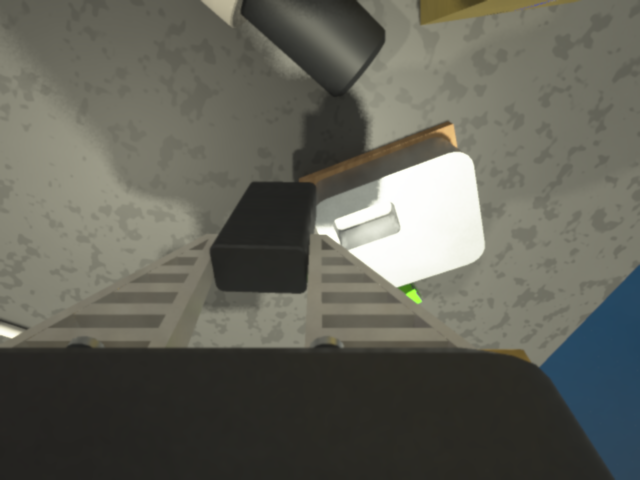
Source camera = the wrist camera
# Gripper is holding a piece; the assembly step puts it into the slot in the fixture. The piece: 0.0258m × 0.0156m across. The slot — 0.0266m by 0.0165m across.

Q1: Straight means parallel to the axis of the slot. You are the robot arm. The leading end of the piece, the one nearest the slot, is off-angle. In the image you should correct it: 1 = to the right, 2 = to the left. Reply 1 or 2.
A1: 2

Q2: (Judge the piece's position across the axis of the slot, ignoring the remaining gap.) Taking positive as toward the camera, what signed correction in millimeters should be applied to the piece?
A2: -18.8 mm

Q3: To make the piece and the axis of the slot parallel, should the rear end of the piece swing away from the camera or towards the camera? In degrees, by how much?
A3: away, 2 degrees

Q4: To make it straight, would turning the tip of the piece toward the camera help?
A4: Yes

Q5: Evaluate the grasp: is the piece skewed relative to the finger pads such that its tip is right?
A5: yes

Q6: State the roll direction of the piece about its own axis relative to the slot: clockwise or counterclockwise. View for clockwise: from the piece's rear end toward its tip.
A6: clockwise
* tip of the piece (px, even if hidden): (283, 200)
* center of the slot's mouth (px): (367, 226)
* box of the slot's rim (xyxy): [330, 199, 402, 252]
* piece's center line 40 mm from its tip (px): (264, 255)
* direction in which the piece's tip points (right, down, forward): [0.05, -0.50, 0.86]
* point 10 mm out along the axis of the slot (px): (371, 239)
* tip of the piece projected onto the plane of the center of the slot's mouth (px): (283, 198)
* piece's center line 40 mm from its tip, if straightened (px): (278, 258)
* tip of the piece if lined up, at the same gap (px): (367, 228)
